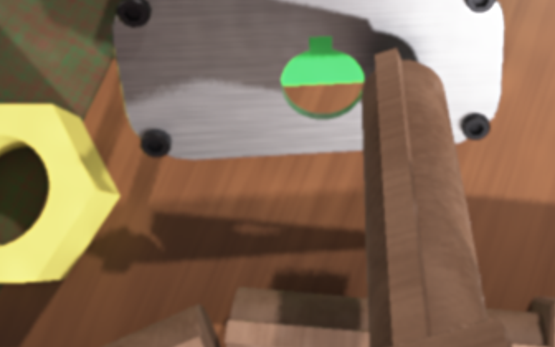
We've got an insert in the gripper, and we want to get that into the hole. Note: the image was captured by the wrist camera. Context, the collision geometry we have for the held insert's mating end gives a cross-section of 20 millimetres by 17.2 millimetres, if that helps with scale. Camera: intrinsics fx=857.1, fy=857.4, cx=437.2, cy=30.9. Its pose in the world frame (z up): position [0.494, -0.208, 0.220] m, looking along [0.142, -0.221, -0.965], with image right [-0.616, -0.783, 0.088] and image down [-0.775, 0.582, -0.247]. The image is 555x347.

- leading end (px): [403, 96]
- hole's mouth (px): [323, 84]
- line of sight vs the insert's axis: 35°
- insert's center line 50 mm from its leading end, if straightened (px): [427, 266]

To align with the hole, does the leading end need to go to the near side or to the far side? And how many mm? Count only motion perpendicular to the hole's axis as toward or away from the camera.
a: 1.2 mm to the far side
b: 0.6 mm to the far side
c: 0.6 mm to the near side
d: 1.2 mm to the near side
a

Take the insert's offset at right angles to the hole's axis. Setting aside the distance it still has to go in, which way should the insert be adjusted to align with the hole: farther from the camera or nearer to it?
Farther

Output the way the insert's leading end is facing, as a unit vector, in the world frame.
[0.57, -0.41, -0.71]

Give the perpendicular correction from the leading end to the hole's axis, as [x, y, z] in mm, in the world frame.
[8.3, 14.2, -1.1]

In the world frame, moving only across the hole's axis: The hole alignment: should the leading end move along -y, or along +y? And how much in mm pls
+y, 14.2 mm

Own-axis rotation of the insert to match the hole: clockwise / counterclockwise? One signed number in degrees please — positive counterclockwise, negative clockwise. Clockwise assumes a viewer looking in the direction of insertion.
-18

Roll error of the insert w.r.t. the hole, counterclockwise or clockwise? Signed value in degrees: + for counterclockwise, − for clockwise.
18

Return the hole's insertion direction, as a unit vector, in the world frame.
[0.54, -0.37, -0.75]

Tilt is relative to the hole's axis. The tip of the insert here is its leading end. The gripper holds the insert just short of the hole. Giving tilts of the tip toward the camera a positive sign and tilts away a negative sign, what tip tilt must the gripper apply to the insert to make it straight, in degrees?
-3°

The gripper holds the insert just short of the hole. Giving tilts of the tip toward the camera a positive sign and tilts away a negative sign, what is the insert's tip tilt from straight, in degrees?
+3°

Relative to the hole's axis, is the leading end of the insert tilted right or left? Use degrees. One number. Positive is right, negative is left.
1
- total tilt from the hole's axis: 3°
